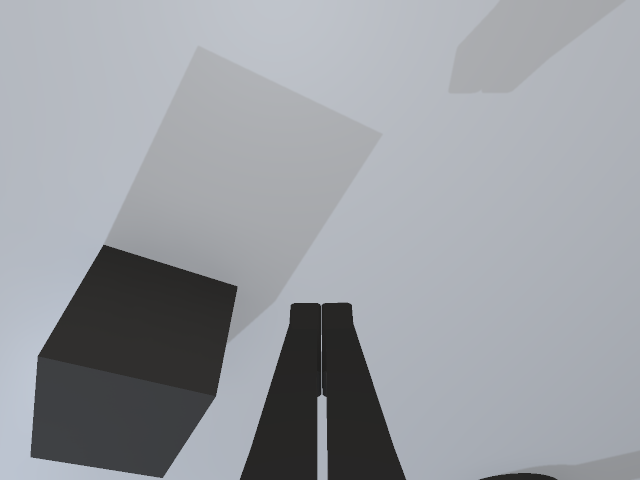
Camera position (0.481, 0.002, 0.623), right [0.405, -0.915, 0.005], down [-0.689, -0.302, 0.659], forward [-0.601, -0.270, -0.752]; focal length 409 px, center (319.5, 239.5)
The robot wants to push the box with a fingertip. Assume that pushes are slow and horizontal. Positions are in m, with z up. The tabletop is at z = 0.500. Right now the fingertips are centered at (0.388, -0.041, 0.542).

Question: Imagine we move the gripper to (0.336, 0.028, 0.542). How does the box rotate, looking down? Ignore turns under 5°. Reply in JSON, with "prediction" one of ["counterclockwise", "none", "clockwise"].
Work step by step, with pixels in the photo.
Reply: The push goes from (321, 315) to (79, 352).
In the photo, it goes mostly left.
The center of mass is at (135, 370). Projected to the push's height, it's at (122, 406).
The push's line passes above the center of mass.
Pushing left, above the center of mass, turns it counterclockwise.
Answer: {"prediction": "counterclockwise"}
